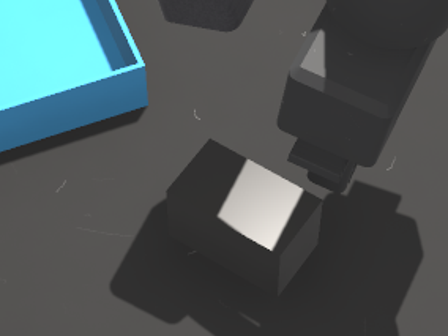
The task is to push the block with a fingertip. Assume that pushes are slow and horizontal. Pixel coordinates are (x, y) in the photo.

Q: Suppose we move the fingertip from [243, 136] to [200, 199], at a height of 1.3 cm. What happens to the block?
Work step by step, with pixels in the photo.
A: In the photo, it goes mostly down.
The center of mass is at [243, 218]. Projected to the push's height, it's at [243, 226].
The push's line passes left of the center of mass.
Pushing down, left of the center of mass, turns it counterclockwise.
Answer: It slides, and turns counterclockwise by about 35° (seen from above).
